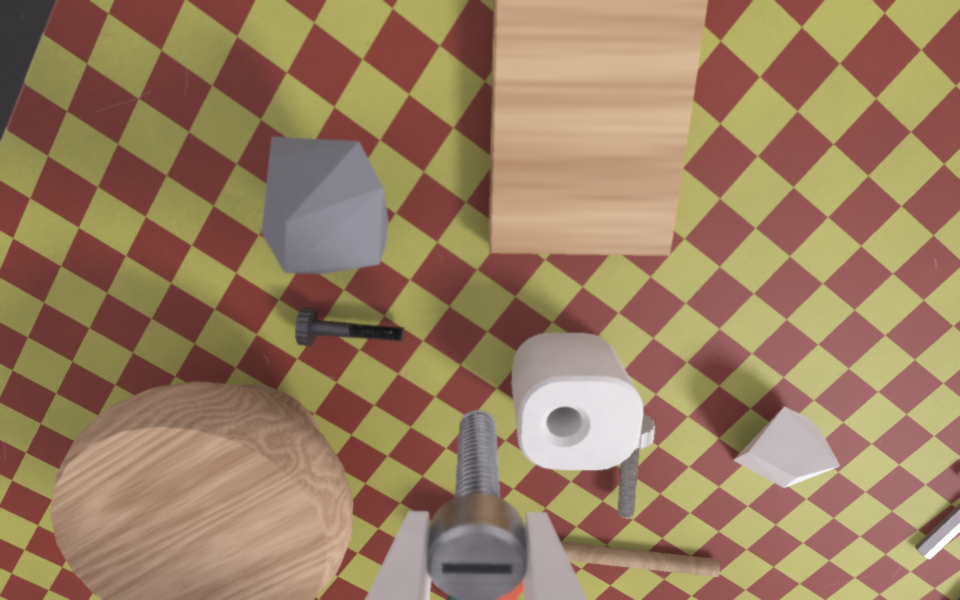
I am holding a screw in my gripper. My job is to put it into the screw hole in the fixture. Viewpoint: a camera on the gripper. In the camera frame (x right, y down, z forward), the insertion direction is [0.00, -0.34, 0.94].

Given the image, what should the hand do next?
Move the screw 2.4 cm right and 0.9 cm away from the camera. Then guide it straight in.
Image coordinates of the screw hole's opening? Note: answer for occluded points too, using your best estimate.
(565, 426)
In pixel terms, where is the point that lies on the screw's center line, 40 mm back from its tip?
(477, 545)
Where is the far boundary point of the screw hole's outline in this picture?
(566, 441)
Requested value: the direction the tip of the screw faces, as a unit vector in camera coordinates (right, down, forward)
[0.00, -0.34, 0.94]
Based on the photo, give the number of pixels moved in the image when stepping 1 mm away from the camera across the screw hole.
3.0
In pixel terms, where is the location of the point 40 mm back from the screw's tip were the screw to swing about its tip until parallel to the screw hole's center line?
(476, 545)
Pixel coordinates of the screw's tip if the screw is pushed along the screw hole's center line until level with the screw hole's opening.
(477, 410)
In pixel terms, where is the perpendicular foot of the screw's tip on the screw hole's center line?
(569, 441)
